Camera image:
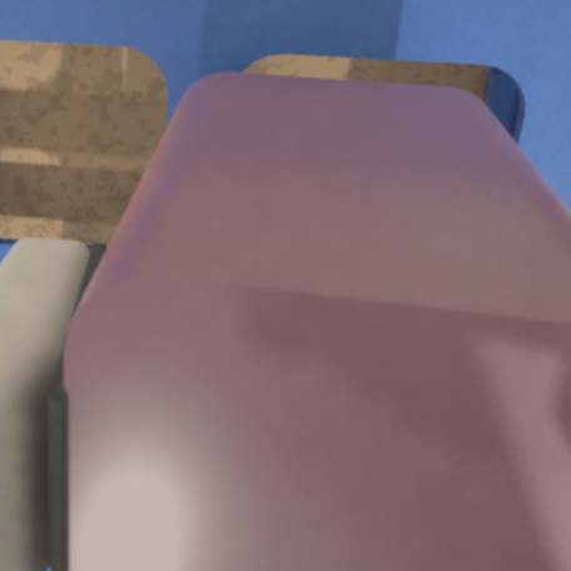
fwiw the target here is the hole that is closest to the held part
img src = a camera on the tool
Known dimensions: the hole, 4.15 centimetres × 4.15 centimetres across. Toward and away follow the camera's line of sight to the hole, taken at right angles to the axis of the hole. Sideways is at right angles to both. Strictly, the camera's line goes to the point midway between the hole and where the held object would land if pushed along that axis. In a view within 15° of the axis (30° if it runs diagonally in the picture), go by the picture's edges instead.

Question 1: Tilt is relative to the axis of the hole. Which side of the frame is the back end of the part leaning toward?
Left

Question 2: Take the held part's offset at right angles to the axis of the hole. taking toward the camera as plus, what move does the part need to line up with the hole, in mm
-3 mm

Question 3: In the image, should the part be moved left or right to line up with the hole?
Right

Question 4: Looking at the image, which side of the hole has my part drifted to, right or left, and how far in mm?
Left, 7 mm

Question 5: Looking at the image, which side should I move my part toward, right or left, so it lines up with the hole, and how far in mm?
Right, 7 mm
